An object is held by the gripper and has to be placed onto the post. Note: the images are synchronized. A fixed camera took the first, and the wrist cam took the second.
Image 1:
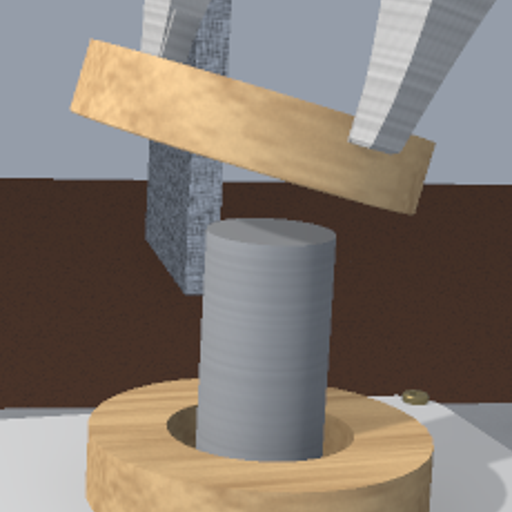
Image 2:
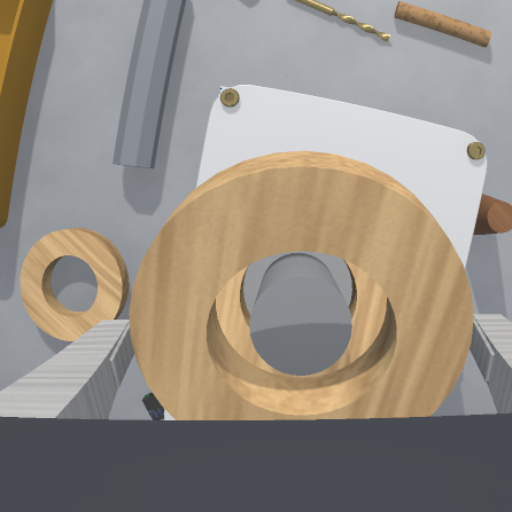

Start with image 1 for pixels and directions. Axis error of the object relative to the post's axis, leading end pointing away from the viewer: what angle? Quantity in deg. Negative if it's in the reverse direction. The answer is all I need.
-8

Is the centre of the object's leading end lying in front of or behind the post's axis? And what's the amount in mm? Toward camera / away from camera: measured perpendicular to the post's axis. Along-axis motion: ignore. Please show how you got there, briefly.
Image 1: leading end at [241, 161], post at [271, 231]
Image 2: leading end at [301, 307], post at [300, 327]
Let g be the gap along the axis, d the offset away from image 1's camera, and s the offset to the right in image 1
s ≈ -6.3 mm
In image 1 it looks 12.3 mm out along the axis: 0.98 g + 0.21 d = 12.3
In image 2 it looks 0.4 mm across the axis (right is positive): 0.8 d - 0.6 s = 0.4
Solving: g = 13.5 mm, d = -4.2 mm
Final answer: 4.2 mm in front

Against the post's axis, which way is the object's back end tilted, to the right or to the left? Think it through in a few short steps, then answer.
Leading end at [241, 161]
10 mm back along its center line: [256, 109]
If it were straight, that would be at [243, 107]
The difference has a component of 13.1 px to the right
At about 5.52 px/mm, that's 13.1 / 5.52 = 2.4 mm
Its back end leans asin(2.4 / 10) = 14° that way, so its leading end points to the left
Final answer: Right
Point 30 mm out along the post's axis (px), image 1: [280, 70]
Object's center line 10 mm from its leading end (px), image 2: [301, 331]
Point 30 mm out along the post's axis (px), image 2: [304, 366]
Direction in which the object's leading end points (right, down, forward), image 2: [-0.01, -0.52, 0.85]
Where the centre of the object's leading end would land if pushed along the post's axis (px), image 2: [300, 295]
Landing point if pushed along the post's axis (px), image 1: [237, 234]
